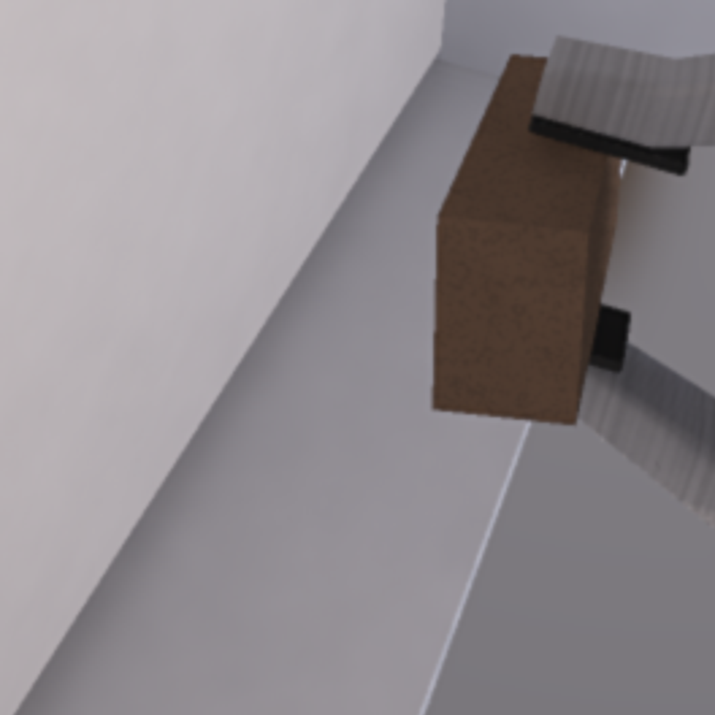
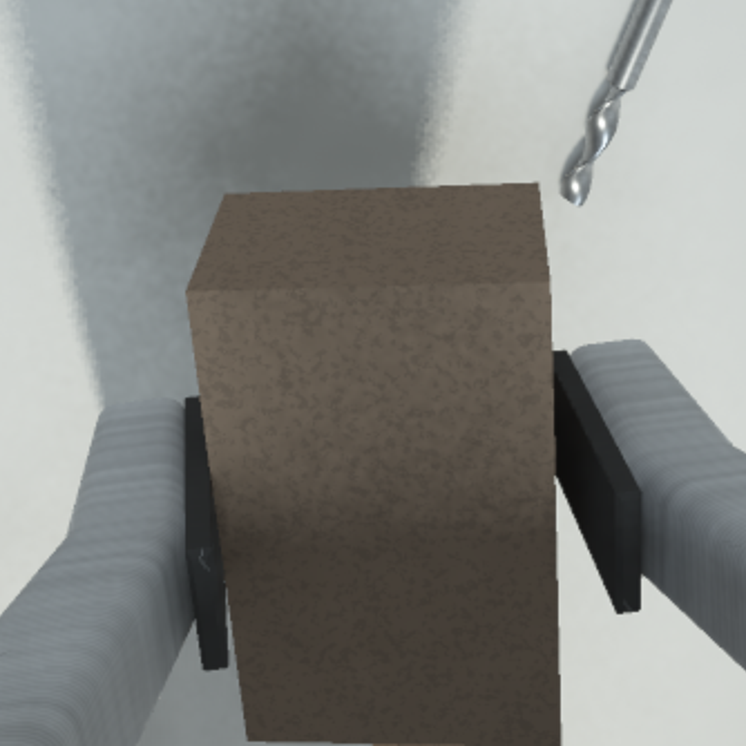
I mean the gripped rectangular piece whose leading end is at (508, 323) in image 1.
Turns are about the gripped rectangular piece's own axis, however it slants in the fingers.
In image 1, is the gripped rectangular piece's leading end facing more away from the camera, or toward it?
toward
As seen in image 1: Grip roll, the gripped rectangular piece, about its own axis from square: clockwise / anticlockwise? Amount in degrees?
11° anticlockwise
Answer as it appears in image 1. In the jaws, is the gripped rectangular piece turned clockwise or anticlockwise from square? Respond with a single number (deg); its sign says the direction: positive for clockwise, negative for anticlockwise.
-11
